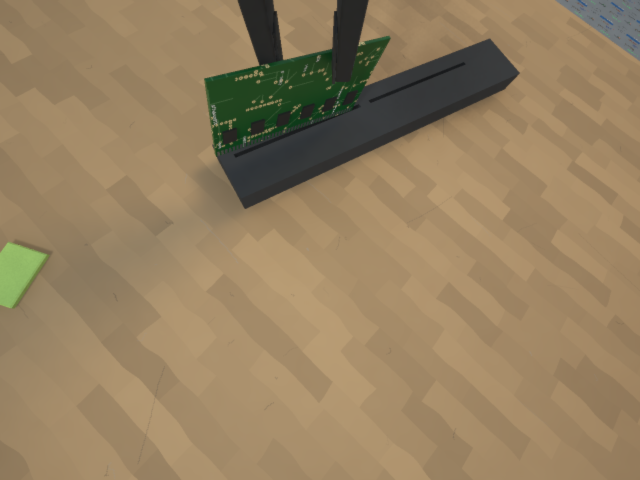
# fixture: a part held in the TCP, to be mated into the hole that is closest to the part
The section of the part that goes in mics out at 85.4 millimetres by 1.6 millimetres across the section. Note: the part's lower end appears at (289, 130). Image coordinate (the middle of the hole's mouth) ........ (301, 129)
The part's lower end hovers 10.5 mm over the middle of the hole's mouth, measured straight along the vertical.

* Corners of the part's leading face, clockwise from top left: (218, 152), (347, 109), (348, 111), (220, 155)
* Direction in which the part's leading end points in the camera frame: [-0.28, 0.27, 0.92]
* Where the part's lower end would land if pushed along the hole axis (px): (289, 141)

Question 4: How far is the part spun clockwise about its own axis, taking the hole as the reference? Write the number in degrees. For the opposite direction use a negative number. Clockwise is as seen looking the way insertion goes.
-1

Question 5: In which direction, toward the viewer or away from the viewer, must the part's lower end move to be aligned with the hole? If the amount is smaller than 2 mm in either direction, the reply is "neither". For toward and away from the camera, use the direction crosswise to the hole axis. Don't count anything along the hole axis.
Away

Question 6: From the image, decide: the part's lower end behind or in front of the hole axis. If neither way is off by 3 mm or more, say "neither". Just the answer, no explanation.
In front

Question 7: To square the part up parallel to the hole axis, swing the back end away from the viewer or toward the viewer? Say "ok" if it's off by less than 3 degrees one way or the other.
ok

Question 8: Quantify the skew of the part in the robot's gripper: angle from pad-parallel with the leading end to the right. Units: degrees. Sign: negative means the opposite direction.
-15

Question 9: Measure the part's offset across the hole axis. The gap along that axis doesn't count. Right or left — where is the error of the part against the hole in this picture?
Left

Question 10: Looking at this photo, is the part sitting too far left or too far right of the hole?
It's sitting too far left.

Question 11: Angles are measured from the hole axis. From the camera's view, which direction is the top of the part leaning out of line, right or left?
Right

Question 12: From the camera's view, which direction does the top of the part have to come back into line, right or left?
Left

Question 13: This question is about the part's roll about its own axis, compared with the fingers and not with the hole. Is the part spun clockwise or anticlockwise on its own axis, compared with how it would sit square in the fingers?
Anticlockwise
